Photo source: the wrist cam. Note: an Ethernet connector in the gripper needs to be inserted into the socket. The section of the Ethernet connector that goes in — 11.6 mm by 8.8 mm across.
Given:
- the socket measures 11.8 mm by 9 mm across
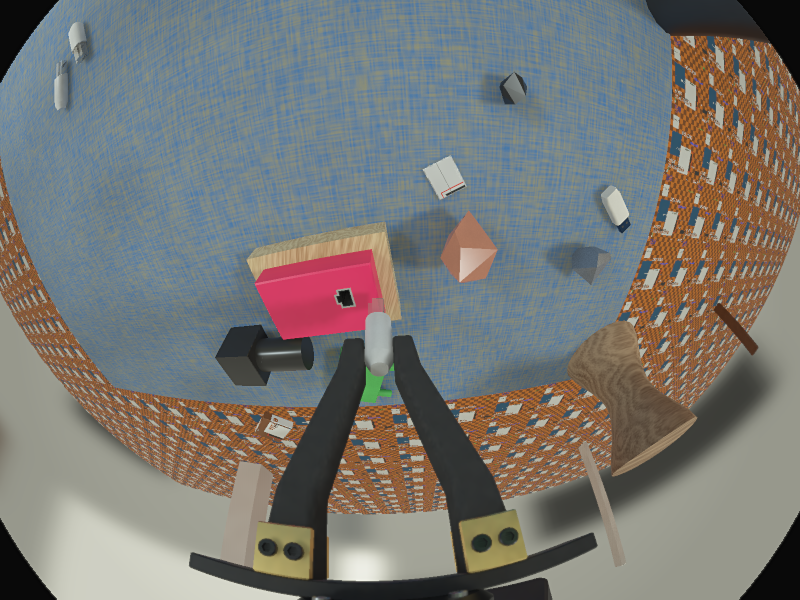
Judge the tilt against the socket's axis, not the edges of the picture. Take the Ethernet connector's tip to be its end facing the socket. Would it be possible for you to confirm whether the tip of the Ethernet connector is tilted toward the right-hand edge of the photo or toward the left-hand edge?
It is tilted toward the left-hand edge.
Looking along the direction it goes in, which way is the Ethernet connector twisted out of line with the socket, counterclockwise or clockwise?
It's twisted 12° clockwise out of line.
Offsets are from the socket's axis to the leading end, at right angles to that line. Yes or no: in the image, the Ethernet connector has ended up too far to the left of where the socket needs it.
No
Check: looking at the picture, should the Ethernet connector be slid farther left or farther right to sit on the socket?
Farther left
